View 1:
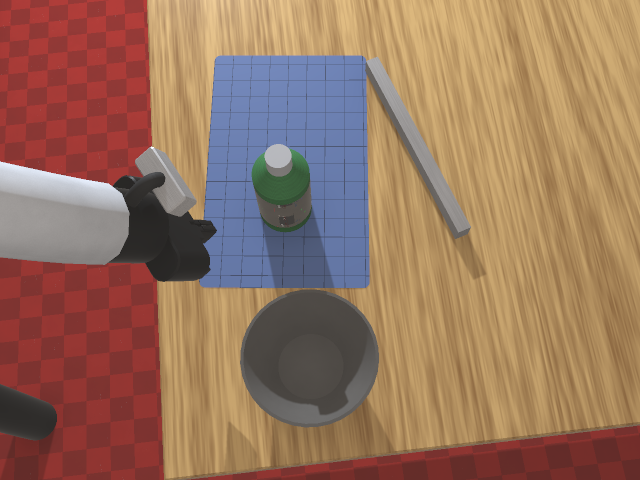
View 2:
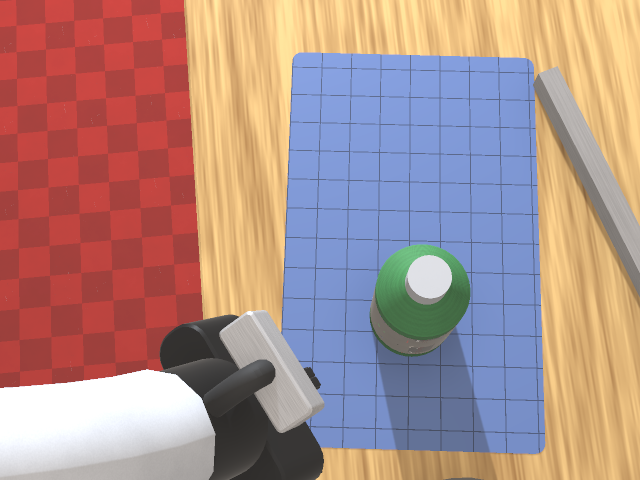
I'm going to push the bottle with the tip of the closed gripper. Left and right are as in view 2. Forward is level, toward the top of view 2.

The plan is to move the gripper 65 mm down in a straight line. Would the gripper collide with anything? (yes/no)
no
